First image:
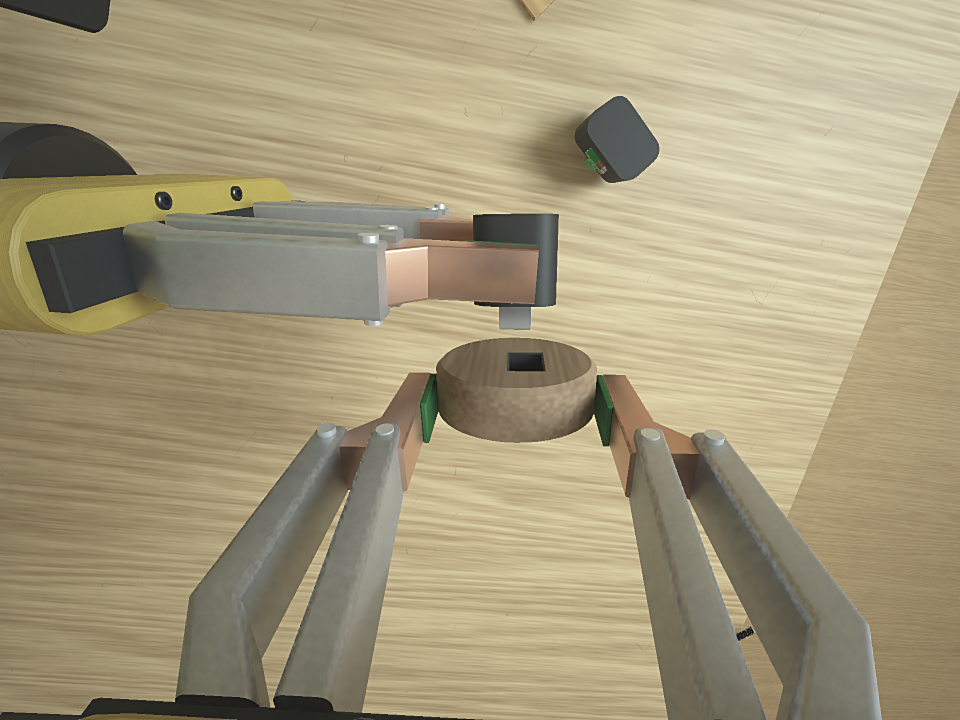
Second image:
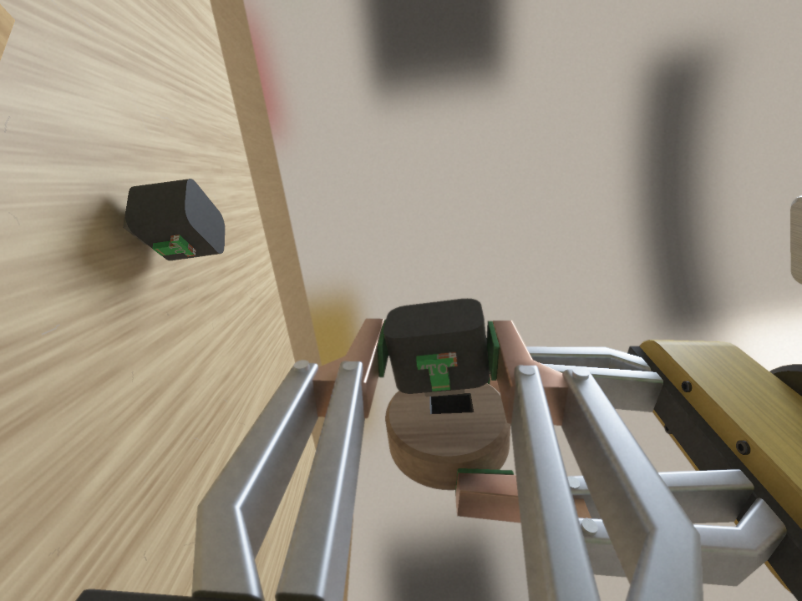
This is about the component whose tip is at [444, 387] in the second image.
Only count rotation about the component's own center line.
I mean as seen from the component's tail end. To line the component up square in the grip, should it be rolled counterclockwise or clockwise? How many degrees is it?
0°
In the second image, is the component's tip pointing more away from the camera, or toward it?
Away
